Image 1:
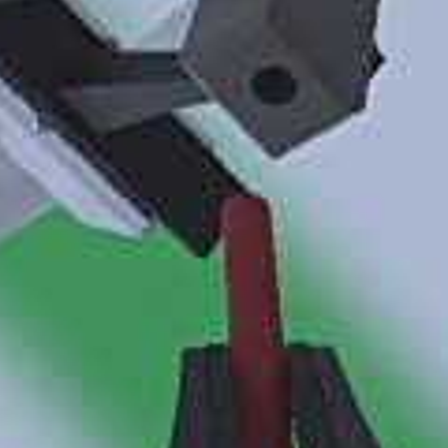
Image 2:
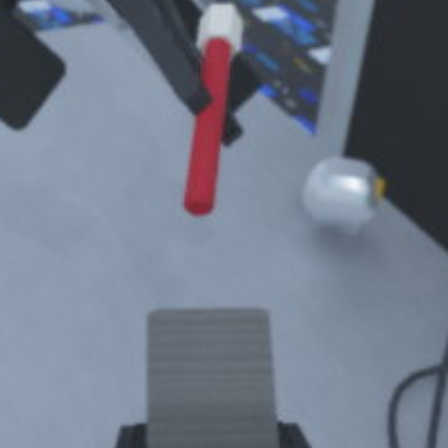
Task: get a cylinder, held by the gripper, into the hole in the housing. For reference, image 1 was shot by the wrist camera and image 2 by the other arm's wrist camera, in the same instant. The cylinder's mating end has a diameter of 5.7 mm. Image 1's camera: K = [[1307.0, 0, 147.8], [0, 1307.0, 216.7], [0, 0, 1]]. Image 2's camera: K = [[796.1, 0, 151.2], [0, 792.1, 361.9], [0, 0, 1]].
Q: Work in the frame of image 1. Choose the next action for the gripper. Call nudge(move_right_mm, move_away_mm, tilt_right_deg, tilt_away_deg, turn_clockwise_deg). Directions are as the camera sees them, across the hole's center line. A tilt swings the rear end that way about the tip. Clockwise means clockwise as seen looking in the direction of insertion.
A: nudge(0.1, 0.0, -11, 2, 0)

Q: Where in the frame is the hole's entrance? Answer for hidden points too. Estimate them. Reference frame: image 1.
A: [274, 86]

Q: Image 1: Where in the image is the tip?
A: [245, 207]

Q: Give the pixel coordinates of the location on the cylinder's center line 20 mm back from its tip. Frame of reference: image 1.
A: [255, 332]

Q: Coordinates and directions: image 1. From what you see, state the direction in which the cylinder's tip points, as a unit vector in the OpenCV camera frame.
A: [0.01, -0.65, 0.76]

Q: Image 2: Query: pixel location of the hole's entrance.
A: [203, 327]

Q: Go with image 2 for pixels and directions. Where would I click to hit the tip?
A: [198, 208]

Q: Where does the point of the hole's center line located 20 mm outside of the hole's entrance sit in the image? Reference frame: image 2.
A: [199, 229]

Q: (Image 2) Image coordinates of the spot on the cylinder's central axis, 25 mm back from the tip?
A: [209, 115]

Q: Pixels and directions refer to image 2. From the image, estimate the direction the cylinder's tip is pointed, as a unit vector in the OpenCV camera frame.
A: [-0.12, 0.85, -0.52]

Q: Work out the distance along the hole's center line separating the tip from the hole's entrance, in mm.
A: 24.3

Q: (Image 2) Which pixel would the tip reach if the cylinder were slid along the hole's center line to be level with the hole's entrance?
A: [202, 327]

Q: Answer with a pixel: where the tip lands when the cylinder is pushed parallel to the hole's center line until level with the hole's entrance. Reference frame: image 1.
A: [273, 85]
